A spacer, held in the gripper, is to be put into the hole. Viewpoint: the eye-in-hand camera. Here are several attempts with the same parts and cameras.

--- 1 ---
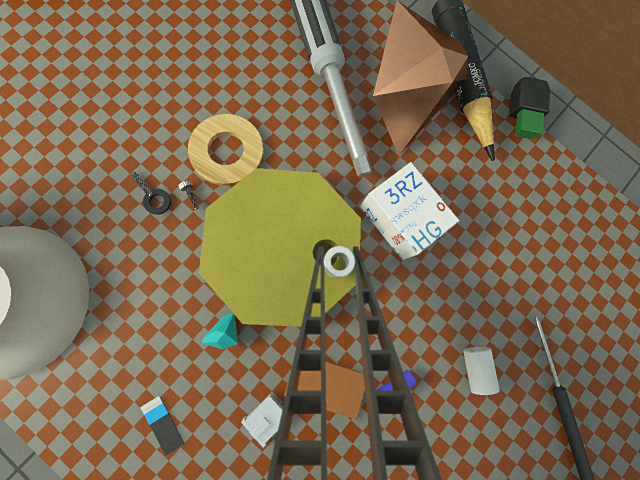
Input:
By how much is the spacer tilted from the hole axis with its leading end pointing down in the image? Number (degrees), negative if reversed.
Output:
-2
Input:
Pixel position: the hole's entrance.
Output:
[326, 252]
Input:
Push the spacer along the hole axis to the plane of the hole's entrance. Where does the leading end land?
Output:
[336, 265]
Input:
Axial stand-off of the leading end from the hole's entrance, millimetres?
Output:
Unclear when looking along the axis: probably 0 to 12 mm. A look from the side would settle it.

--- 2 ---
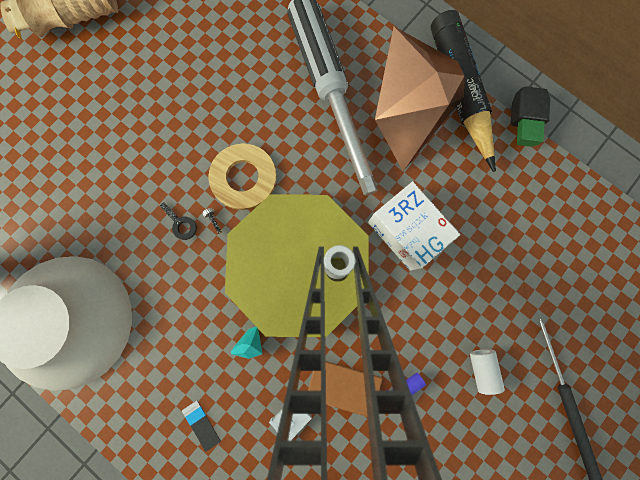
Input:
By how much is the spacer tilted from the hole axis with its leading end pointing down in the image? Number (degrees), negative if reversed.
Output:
2
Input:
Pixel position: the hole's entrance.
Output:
[337, 269]
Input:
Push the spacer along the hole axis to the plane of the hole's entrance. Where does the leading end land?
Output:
[335, 267]
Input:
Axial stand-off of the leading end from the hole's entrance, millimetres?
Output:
Unclear when looking along the axis: probably 10 to 32 mm. A look from the side would settle it.
